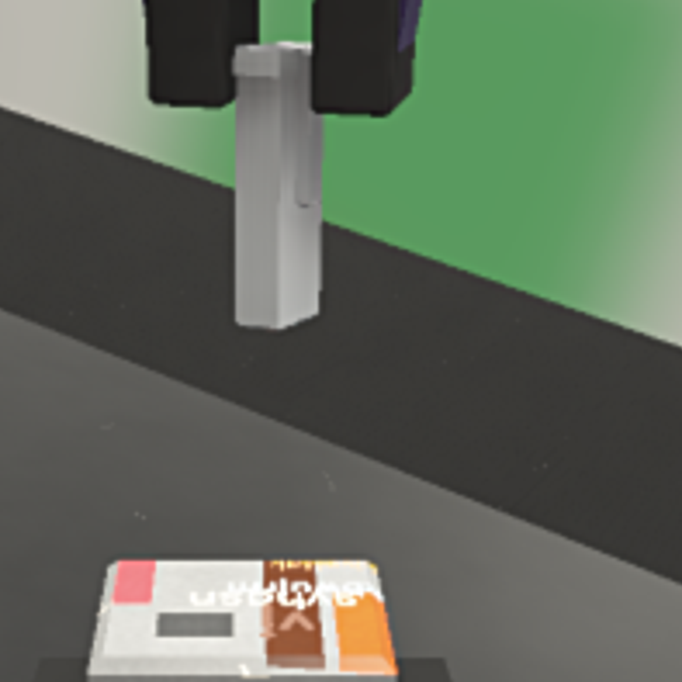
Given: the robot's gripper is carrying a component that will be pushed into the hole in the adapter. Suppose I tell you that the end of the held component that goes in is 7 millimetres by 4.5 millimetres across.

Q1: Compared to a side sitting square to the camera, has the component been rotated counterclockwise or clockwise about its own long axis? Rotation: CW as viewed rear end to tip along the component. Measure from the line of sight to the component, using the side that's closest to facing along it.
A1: clockwise

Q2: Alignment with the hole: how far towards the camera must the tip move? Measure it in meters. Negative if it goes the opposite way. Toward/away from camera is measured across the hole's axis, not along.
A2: +0.0079

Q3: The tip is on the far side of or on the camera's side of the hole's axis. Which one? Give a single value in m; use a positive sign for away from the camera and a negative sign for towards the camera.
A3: +0.0079

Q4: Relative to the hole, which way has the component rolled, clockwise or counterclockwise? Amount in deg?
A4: counterclockwise, 56 degrees

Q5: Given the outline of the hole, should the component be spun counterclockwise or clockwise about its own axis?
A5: clockwise

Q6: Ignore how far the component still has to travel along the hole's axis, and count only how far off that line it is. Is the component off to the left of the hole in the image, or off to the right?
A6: It's off to the right.

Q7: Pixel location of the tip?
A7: [277, 320]

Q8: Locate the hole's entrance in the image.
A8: [194, 624]

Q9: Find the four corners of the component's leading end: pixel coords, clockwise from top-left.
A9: [235, 325], [277, 309], [318, 316], [277, 332]

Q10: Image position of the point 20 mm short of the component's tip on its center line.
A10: [280, 86]

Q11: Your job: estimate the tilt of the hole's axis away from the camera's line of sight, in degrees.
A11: 62 degrees

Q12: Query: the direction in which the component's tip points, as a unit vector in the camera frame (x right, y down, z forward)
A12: [0.00, 0.90, 0.43]

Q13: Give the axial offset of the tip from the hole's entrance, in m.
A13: 0.0269 m

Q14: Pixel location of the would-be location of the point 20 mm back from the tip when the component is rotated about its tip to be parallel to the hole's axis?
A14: [280, 87]

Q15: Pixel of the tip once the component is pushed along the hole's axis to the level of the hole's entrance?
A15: [274, 587]

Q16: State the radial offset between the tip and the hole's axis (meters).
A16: 0.0110 m
